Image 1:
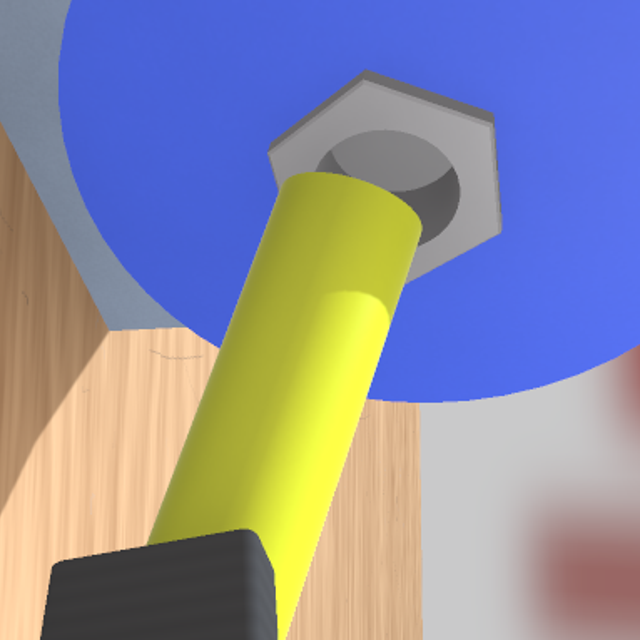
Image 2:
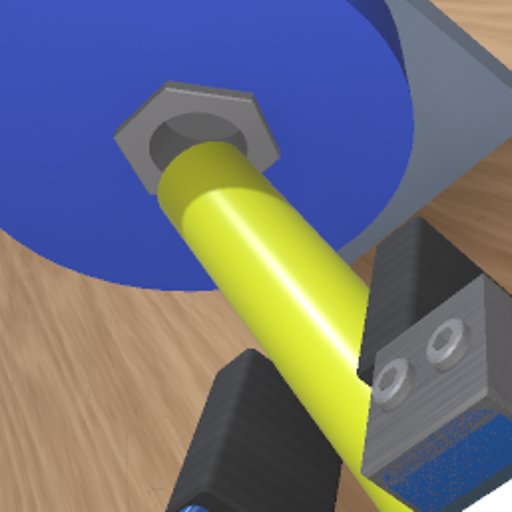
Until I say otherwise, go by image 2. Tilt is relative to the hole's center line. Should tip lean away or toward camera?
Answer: toward

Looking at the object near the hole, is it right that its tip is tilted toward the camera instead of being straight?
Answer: No

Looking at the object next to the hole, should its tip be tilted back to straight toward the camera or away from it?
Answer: Its tip should be tilted back toward the camera.

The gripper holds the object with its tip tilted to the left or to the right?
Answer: The tip is tilted to the left.

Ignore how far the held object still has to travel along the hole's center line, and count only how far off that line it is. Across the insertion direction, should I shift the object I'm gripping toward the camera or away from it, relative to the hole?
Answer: I should shift it toward the camera.

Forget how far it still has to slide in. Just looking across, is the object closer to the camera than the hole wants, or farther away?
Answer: farther away

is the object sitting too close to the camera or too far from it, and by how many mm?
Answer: too far from the camera, 3.6 mm

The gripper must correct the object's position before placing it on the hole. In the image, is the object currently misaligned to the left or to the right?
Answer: To the right

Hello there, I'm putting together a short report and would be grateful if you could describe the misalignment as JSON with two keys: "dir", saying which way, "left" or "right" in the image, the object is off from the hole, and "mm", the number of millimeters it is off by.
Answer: {"dir": "right", "mm": 1.9}
